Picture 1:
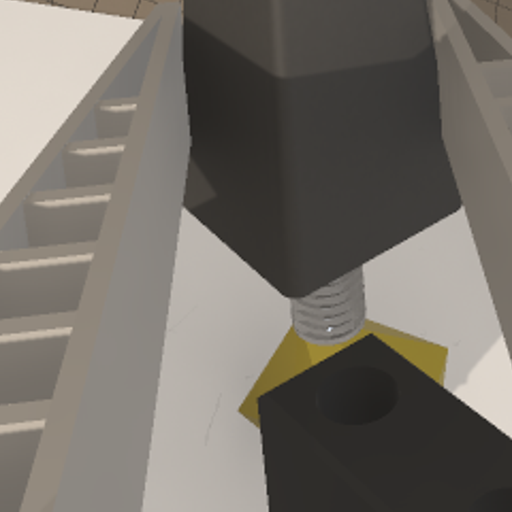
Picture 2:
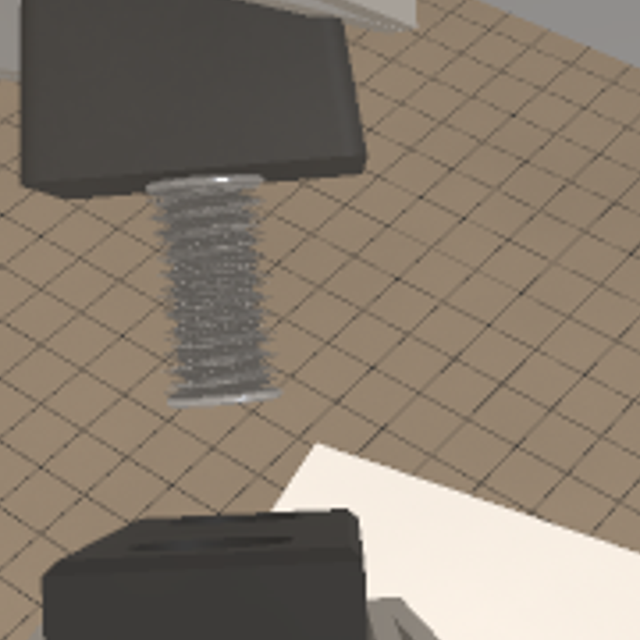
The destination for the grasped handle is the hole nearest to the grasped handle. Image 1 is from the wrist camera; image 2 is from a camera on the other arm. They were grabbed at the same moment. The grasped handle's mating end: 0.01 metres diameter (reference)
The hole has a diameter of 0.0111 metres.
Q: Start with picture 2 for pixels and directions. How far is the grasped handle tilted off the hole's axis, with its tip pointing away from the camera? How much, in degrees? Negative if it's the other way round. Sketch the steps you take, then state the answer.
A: If it were straight, the grasped handle would be seen about 91° from end-on
It's seen about 87° from end-on
Its tail end leans 91 - 87 = 4° towards the camera, so its tip points away from the camera
=> 4
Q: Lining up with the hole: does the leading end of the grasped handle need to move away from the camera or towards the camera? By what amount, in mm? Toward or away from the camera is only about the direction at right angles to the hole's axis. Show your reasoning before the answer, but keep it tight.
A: Picture 2: tip at (224, 402), hole at (236, 519)
Picture 1: tip at (329, 320), hole at (357, 394)
Let g be the gap along the axis, d the offset away from picture 2's camera, and s the offset to the right in picture 2
s ≈ -0.5 mm
In picture 2 it looks 9.7 mm out along the axis: 1.0 g + 0.05 d = 9.7
In picture 1 it looks -2.9 mm across the axis (right is positive): -0.61 d + 0.79 s = -2.9
Solving: g = 9.5 mm, d = 4.1 mm
=> 4.1 mm towards
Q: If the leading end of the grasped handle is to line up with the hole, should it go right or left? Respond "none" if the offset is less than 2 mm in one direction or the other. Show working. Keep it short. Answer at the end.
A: Tip at (224, 402), hole at (236, 519)
Gap along the axis ≈ 9.5 mm
Pushed straight in, it lands at (230, 516)
Its miss has a component of 6.6 px left
Scale that way ≈ 12.29 px/mm
Offset = 6.6 / 12.29 = 0.5 mm
=> none
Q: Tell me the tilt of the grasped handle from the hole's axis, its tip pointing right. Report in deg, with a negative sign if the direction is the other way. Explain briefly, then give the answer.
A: Tip at (224, 402)
30 mm back along its center line: (191, 37)
If it were straight, that would be at (208, 41)
The difference has a component of 17.1 px left
At about 12.18 px/mm, that's 17.1 / 12.18 = 1.4 mm
Its tail end leans asin(1.4 / 30) = 3° that way, so its tip points right
=> 3
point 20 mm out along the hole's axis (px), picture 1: (346, 260)
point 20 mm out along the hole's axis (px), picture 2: (225, 271)
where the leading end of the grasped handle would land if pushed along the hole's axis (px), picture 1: (334, 382)
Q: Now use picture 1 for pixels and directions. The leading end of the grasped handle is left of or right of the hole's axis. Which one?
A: left
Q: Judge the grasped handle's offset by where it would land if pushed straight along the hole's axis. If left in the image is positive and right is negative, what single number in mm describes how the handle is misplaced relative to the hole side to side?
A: +2.9 mm
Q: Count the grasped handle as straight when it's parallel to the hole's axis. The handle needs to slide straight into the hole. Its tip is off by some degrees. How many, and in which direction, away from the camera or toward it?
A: 5 degrees, away from the camera.
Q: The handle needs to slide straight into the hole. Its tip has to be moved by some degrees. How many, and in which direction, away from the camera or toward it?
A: 5 degrees, toward the camera.
